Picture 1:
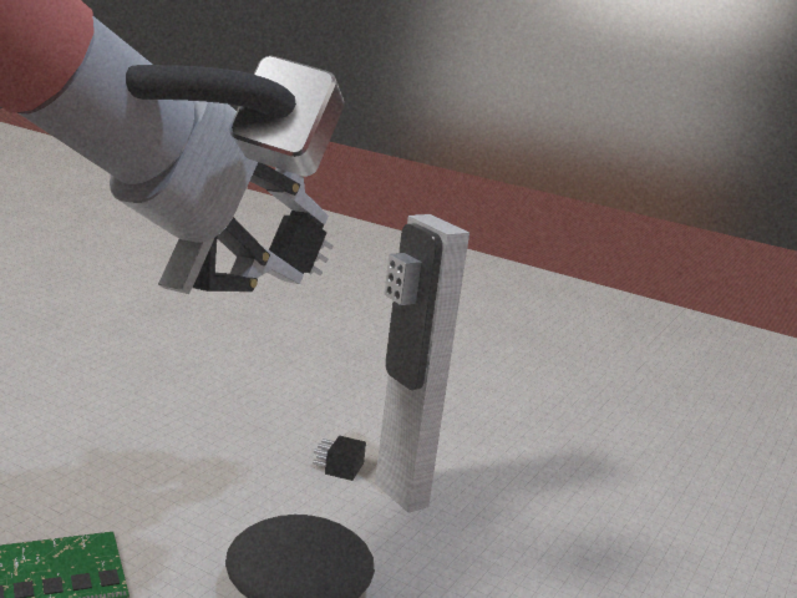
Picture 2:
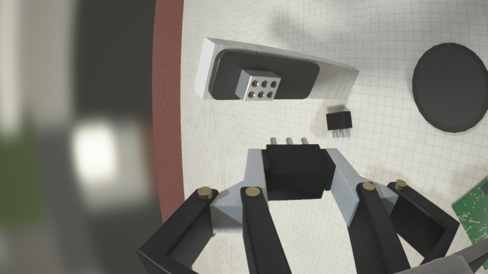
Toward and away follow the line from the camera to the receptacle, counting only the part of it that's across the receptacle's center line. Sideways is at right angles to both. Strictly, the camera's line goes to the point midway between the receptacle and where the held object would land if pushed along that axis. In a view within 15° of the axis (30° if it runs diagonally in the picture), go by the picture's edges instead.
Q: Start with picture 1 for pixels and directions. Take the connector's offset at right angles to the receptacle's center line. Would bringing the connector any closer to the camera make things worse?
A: No
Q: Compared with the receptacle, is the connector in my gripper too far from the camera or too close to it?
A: It's too far from the camera.
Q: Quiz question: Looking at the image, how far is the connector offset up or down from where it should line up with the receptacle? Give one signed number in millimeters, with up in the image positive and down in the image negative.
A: +16 mm
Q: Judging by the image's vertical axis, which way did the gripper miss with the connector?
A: Up
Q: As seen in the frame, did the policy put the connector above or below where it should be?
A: Above
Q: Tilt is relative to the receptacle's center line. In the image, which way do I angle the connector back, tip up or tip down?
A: Tip up
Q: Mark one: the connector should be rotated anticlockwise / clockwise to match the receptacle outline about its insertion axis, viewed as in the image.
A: clockwise
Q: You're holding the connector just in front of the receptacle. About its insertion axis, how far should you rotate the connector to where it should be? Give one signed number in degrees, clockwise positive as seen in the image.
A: +16°
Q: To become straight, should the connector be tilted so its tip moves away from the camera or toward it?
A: It should be tilted so its tip moves toward the camera.
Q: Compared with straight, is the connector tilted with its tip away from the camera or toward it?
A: It's tilted with its tip away from the camera.
